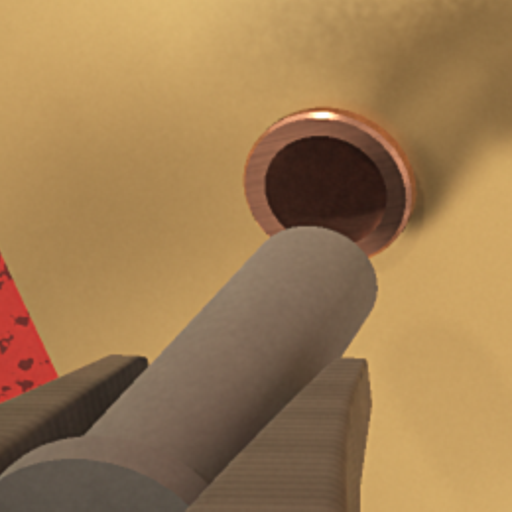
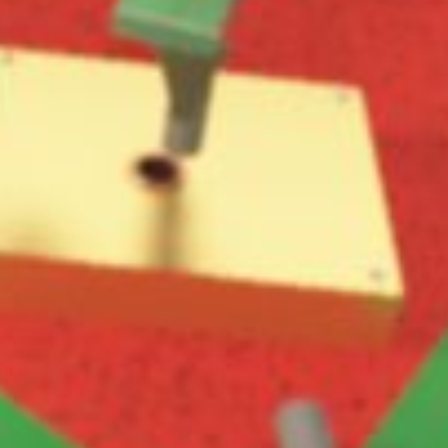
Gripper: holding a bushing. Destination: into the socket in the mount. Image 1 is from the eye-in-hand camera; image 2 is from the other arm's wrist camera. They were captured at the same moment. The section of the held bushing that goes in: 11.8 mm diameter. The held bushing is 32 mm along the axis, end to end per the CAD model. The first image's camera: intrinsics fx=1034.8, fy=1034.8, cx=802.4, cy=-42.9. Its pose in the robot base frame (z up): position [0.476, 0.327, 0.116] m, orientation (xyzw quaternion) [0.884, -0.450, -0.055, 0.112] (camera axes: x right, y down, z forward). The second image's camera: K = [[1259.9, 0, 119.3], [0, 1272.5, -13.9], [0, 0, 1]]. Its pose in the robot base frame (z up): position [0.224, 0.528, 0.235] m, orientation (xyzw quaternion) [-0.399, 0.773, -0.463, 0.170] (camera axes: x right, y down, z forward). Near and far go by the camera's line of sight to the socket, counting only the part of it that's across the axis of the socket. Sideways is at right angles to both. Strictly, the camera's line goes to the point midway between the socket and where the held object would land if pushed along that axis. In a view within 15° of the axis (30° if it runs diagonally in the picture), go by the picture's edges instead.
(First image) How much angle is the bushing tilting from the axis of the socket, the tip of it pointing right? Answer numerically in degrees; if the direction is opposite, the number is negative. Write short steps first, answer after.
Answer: Tip at (313, 283)
20 mm back along its center line: (197, 431)
If it were straight, that would be at (191, 431)
The difference has a component of 4.2 px right
At about 13.66 px/mm, that's 4.2 / 13.66 = 0.3 mm
Its tail end leans asin(0.3 / 20) = 1° that way, so its tip points left
Answer: -1
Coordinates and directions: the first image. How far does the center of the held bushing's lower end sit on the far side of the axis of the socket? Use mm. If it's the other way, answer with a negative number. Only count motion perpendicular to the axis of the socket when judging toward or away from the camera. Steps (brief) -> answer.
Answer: The first image: tip at (313, 283), socket at (325, 191)
The second image: tip at (181, 145), socket at (157, 169)
Let g be the gap along the axis, d the offset away from the first image's camera, and s the offset to the right in the first image
s ≈ 4.9 mm
In the first image it looks 6.6 mm out along the axis: 0.58 g + 0.81 d - 0.03 s = 6.6
In the second image it looks 7.2 mm out along the axis: 0.78 g - 0.48 d + 0.4 s = 7.2
Solving: g = 8.2 mm, d = 2.4 mm
Answer: 2.4
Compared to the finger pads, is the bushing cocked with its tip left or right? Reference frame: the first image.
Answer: Left
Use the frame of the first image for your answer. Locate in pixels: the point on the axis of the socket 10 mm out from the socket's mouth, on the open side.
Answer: (276, 243)
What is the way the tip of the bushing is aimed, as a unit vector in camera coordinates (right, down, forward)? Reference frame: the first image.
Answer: [-0.02, -0.25, 0.97]
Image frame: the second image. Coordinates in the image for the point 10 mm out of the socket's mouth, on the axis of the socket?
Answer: (162, 139)
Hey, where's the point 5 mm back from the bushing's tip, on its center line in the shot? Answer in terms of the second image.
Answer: (184, 129)
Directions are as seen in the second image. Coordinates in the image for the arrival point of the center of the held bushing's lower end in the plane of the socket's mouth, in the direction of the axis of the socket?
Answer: (177, 169)
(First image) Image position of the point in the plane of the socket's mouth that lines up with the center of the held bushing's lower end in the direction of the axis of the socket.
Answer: (351, 237)
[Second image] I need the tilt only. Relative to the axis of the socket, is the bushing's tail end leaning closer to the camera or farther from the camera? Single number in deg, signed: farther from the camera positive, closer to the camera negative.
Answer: 1
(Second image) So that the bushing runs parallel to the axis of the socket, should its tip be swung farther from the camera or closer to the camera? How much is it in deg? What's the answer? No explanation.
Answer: 1° farther
